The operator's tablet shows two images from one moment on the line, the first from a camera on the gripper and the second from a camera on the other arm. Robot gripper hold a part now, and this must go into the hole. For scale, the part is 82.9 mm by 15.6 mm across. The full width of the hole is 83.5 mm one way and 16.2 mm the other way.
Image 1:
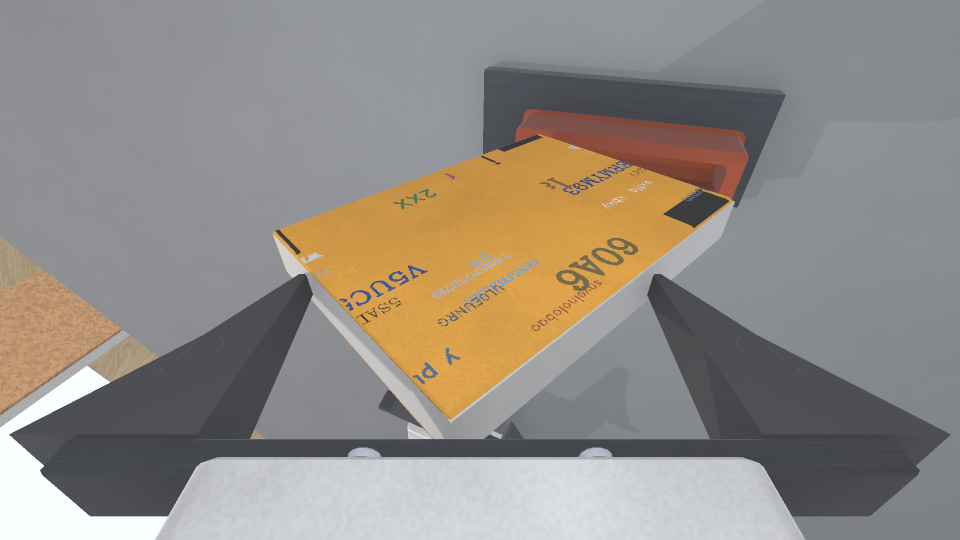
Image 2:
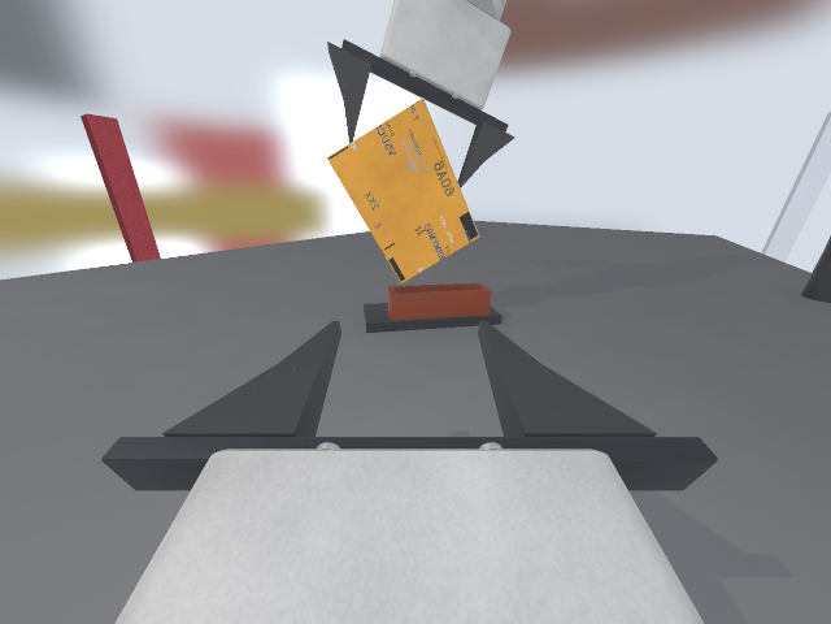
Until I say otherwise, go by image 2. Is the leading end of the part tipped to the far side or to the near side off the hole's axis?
far side

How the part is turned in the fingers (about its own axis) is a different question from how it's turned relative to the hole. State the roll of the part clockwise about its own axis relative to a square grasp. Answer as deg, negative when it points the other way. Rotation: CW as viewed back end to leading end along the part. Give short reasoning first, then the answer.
Across its leading end, its midline runs from (399, 281) to (476, 235)
Square in the fingers, that would run from (399, 281) to (477, 235)
So it's rolled about 1° counterclockwise
Answer: -1

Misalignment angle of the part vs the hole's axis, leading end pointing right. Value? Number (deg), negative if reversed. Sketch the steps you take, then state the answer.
Leading end at (438, 258)
50 mm back along its center line: (413, 208)
If it were straight, that would be at (441, 200)
The difference has a component of 27.2 px left
At about 1.17 px/mm, that's 27.2 / 1.17 = 23.2 mm
Its back end leans asin(23.2 / 50) = 28° that way, so its leading end points right
Answer: 28

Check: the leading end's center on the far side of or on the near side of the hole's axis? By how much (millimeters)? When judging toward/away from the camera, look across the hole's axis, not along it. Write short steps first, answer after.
Image 2: leading end at (438, 258), hole at (439, 288)
Image 1: leading end at (616, 179), hole at (618, 170)
Let g be the gap along the axis, d the offset away from image 2's camera, and s the offset to the right in image 2
s ≈ -2.5 mm
In image 2 it looks 27.5 mm out along the axis: 0.96 g + 0.29 d = 27.5
In image 1 it looks 3.5 mm out along the axis: 0.37 g - 0.87 d + 0.31 s = 3.5
Solving: g = 26.7 mm, d = 6.4 mm
Answer: 6.4 mm to the far side

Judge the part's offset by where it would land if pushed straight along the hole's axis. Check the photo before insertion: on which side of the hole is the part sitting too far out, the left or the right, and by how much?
The left, 2.5 mm

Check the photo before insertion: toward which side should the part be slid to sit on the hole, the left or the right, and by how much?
The right, 2.5 mm
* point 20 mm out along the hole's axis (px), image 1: (615, 189)
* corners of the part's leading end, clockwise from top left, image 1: (537, 133), (734, 199), (719, 239), (535, 165)
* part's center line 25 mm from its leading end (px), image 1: (575, 201)
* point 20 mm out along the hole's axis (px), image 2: (440, 267)
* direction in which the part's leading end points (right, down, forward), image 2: [0.47, 0.76, 0.45]
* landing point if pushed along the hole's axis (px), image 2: (436, 286)
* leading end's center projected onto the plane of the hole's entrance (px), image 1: (620, 154)
